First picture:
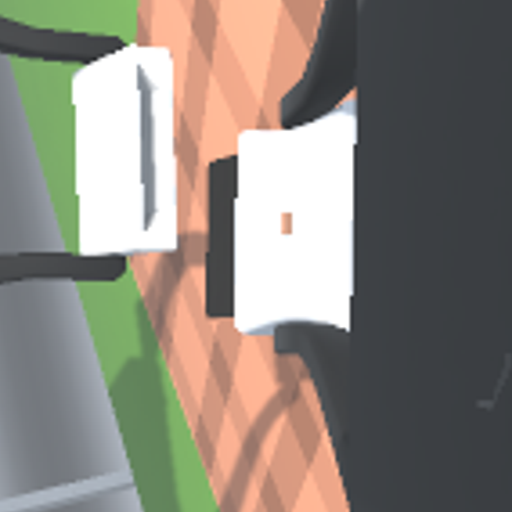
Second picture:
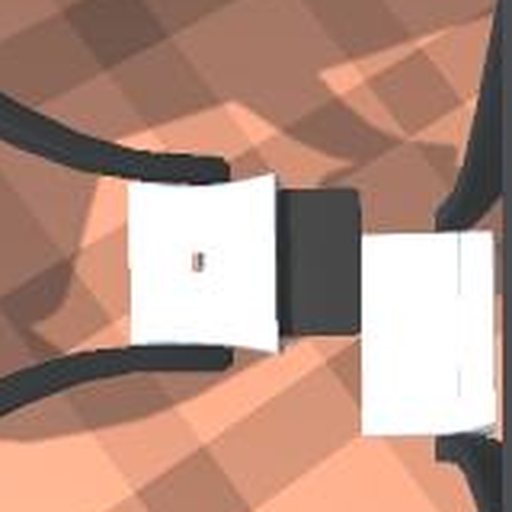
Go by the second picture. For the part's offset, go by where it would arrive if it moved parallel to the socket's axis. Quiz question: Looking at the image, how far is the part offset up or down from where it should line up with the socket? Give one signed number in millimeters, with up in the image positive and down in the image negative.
+14.2 mm
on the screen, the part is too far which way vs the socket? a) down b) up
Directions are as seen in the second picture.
b
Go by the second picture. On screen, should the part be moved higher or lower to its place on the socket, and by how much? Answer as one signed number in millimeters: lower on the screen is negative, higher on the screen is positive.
-14.2 mm
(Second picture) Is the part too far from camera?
Yes
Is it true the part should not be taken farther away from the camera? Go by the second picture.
Yes
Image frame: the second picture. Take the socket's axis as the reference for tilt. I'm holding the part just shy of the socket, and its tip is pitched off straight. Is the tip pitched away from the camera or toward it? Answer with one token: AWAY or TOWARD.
AWAY
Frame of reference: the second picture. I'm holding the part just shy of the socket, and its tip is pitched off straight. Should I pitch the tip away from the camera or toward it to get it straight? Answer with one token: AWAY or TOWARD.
TOWARD
